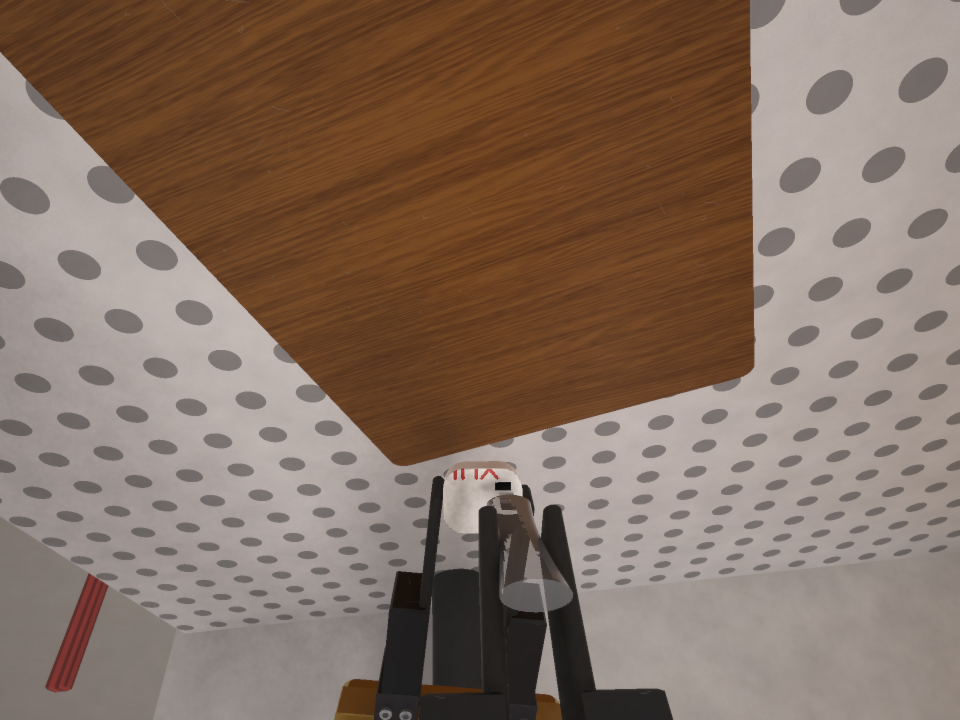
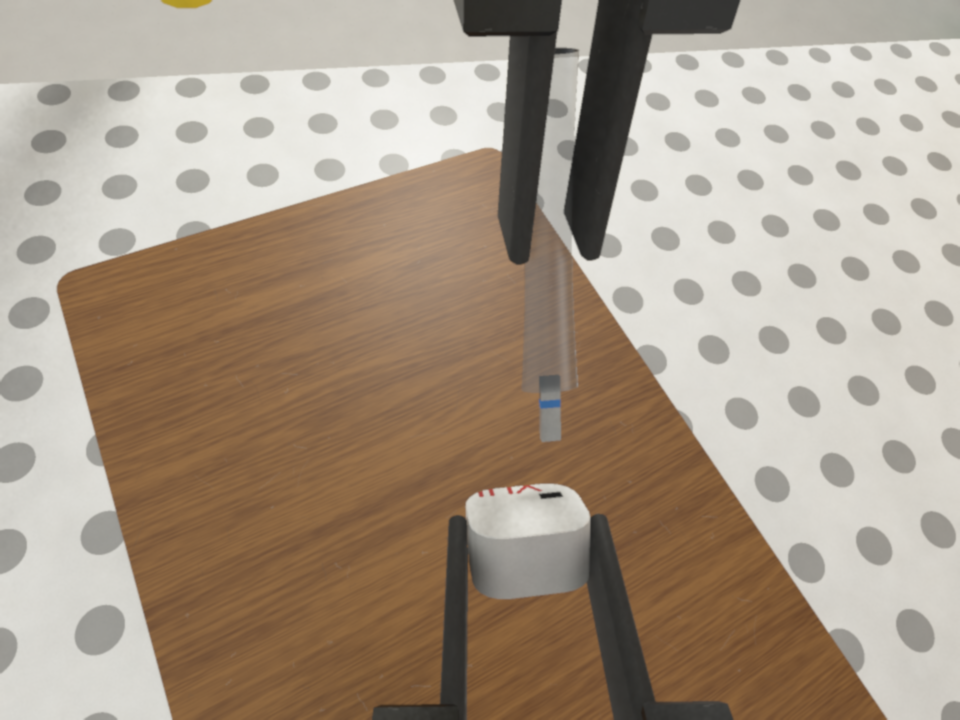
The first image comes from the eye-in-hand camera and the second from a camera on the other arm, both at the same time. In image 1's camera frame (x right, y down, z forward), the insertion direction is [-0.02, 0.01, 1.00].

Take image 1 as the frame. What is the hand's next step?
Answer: It's lined up and straight, so guide it straight in.
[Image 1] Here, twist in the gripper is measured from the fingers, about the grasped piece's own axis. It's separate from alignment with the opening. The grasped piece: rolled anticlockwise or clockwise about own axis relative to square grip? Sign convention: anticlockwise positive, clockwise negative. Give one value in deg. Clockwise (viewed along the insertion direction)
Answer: 0
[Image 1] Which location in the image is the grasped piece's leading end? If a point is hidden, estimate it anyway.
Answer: (505, 495)
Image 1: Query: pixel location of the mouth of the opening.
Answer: (503, 486)
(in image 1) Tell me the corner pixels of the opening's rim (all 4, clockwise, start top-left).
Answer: (495, 482), (510, 482), (510, 489), (495, 490)
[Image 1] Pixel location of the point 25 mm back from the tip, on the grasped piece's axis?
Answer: (511, 513)
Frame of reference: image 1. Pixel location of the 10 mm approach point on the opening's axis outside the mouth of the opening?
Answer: (504, 492)
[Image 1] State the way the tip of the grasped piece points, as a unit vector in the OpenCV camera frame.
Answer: [-0.02, 0.01, 1.00]
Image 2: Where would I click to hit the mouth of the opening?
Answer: (550, 495)
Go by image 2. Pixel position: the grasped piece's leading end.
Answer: (550, 439)
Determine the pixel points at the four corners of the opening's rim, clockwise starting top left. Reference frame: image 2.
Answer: (539, 493), (559, 491), (562, 496), (541, 498)
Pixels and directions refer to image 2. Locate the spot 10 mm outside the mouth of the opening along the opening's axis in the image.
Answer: (550, 459)
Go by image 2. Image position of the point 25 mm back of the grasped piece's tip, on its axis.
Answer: (549, 341)
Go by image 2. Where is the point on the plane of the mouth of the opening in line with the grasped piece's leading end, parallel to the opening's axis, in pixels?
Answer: (550, 495)
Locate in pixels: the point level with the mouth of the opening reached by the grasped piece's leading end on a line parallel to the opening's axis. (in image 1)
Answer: (503, 486)
